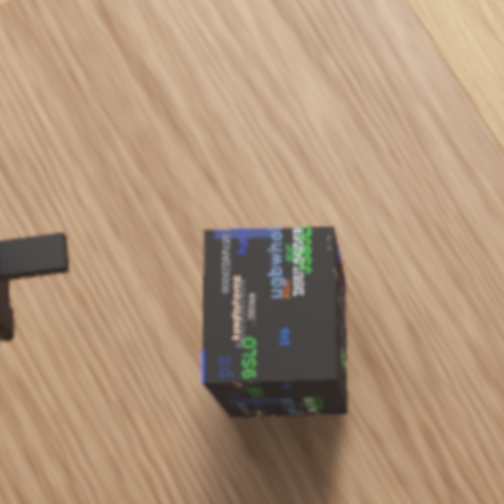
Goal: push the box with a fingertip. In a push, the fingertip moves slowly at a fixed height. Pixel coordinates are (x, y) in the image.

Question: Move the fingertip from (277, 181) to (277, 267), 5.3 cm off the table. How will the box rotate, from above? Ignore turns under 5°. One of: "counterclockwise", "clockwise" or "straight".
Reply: straight
